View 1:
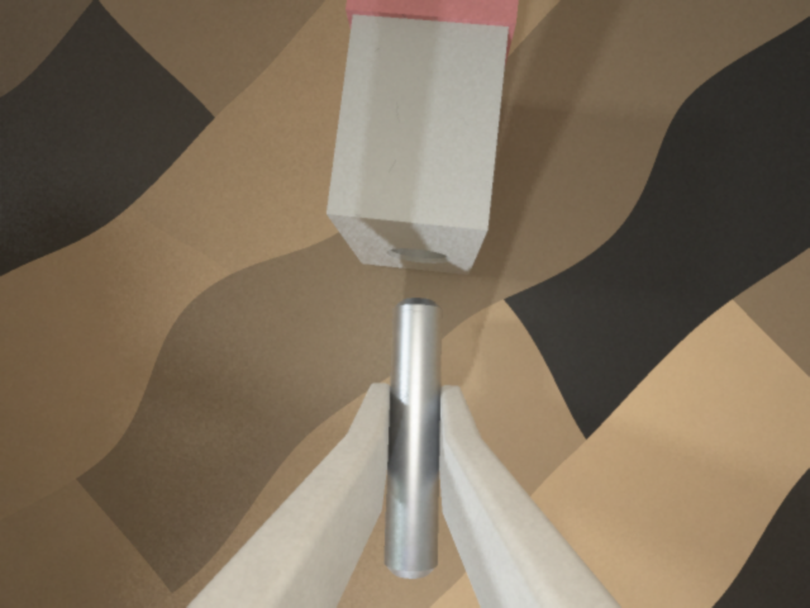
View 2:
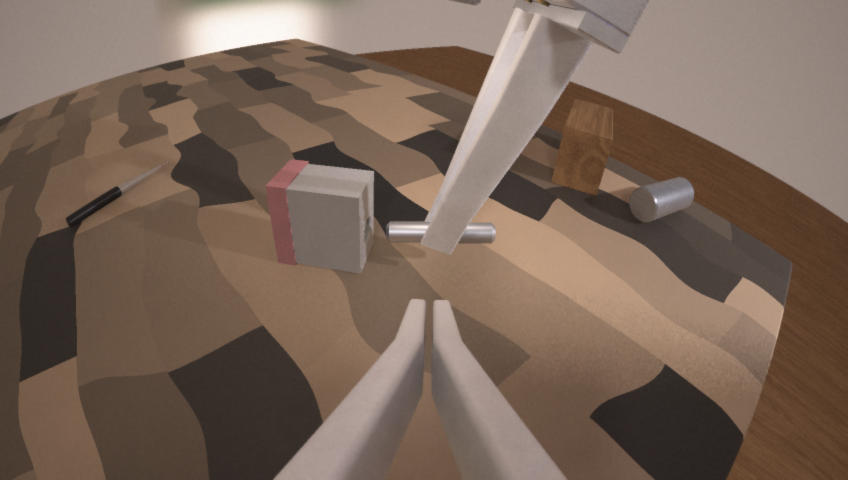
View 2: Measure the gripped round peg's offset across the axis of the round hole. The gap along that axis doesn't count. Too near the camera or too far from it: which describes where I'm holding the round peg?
Too far from it.
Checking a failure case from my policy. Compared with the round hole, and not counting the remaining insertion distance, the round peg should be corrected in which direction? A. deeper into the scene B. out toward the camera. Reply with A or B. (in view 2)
B
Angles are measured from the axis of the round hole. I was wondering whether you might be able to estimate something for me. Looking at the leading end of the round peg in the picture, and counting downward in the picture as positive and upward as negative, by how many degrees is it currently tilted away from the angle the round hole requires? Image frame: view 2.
+7.4°
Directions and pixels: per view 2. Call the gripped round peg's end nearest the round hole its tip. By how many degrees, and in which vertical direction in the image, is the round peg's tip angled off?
7.4° down
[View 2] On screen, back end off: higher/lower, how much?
Higher, 7.4°
